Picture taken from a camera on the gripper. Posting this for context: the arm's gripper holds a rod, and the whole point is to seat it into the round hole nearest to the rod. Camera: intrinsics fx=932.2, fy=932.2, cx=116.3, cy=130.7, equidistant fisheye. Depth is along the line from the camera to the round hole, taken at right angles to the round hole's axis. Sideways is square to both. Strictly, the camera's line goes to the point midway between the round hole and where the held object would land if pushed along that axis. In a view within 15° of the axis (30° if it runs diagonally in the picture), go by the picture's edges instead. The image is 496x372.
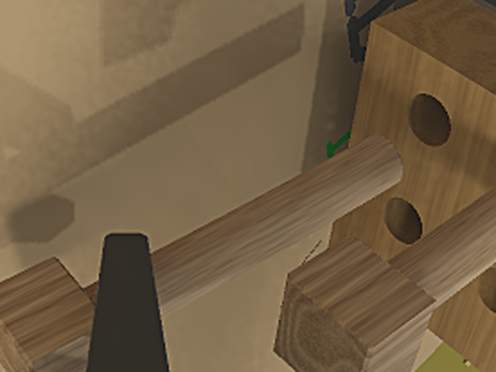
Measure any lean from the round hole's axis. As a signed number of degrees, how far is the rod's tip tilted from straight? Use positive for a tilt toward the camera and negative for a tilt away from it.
+5.9°
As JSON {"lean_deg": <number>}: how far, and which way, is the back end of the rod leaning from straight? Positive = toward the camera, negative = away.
{"lean_deg": -5.9}
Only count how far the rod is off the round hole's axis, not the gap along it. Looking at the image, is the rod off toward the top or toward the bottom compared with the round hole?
It's off toward the bottom of the image.
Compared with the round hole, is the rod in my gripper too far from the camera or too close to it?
It's too far from the camera.
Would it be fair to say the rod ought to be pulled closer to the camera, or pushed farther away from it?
pulled
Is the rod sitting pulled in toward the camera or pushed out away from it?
Pushed out away from the camera, 6.7 mm.
